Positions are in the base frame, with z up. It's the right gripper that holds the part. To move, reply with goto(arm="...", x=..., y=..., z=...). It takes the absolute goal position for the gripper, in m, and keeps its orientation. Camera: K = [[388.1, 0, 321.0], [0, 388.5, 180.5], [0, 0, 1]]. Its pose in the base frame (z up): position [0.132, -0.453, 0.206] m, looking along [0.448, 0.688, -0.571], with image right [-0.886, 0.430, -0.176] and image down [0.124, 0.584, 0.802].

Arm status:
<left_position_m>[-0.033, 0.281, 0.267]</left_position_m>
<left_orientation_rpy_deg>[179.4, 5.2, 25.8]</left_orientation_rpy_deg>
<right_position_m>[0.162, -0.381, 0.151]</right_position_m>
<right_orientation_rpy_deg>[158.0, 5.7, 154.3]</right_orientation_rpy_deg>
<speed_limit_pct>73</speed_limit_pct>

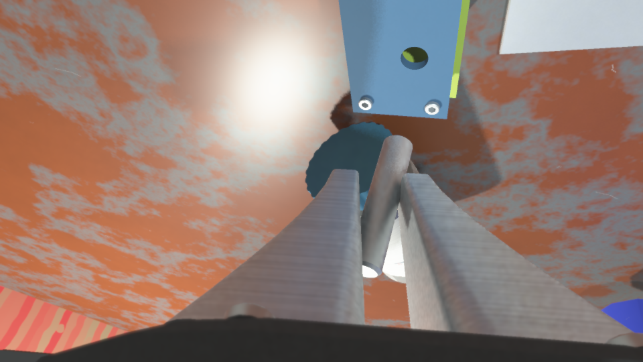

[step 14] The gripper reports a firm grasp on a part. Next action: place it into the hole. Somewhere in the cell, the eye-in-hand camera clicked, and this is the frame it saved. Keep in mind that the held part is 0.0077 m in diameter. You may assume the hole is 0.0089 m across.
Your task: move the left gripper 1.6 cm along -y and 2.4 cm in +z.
goto(arm="left", x=-0.033, y=0.265, z=0.291)
